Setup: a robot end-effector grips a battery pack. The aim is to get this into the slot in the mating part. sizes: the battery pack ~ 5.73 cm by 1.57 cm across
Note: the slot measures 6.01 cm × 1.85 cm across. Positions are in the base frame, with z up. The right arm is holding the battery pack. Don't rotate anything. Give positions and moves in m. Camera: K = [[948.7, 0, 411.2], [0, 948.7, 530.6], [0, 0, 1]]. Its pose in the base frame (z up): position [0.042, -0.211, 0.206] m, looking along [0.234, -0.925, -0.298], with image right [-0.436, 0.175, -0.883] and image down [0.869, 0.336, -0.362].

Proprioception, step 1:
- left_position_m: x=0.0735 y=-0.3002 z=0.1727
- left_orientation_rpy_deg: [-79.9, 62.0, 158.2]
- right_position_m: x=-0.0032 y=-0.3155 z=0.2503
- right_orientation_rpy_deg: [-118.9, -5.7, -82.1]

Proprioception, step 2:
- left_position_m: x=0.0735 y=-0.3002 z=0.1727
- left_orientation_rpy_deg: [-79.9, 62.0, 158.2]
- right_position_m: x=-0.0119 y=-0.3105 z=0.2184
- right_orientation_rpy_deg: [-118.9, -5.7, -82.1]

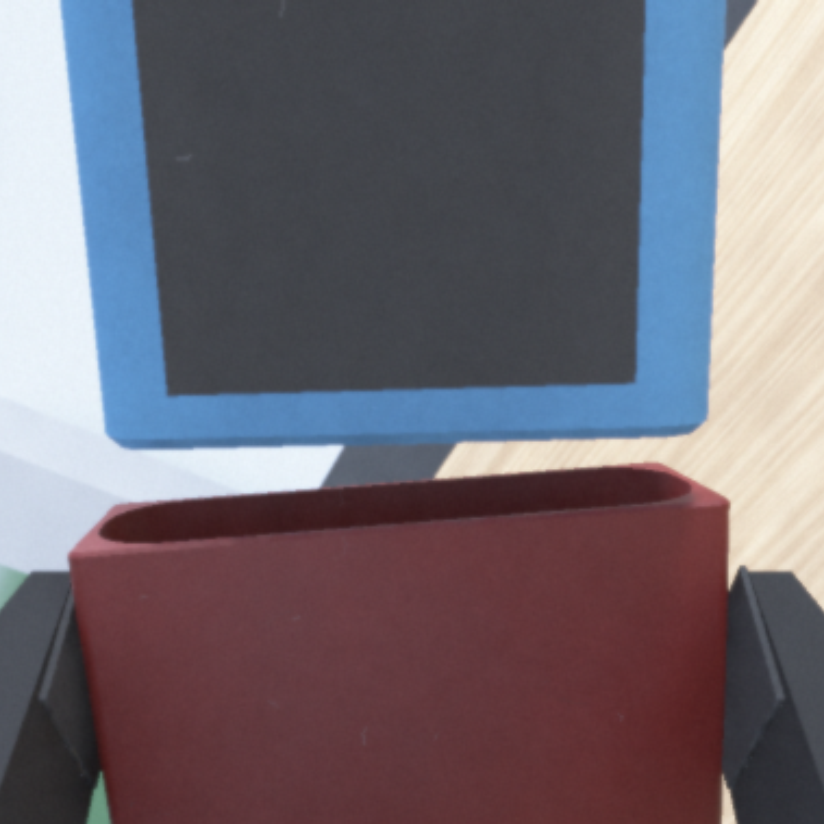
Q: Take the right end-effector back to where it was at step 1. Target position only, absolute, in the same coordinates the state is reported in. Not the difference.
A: x=-0.0032 y=-0.3155 z=0.2503
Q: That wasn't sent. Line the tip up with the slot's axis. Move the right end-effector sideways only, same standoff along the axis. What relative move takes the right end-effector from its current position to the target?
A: x=0.0006 y=-0.0035 z=0.0003
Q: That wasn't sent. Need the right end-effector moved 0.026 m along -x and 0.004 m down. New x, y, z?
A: x=-0.0379 y=-0.3105 z=0.2144
